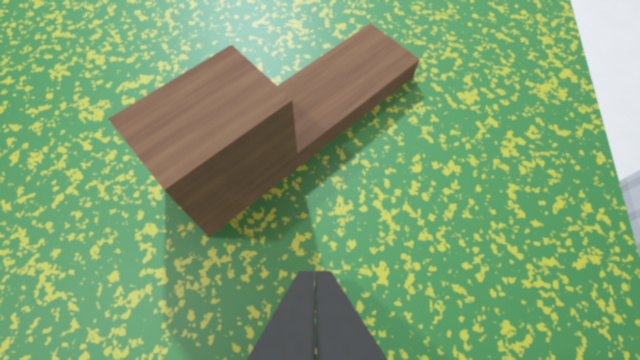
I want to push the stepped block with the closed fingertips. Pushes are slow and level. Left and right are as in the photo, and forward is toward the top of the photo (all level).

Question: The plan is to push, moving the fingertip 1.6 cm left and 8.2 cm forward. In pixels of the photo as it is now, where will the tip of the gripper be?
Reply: [284, 116]

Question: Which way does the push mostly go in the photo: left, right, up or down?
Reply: up

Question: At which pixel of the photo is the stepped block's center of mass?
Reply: [260, 127]

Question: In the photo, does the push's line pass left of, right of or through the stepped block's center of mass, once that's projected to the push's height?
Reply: Right of it

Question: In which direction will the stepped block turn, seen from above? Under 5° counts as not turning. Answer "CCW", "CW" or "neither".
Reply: CCW
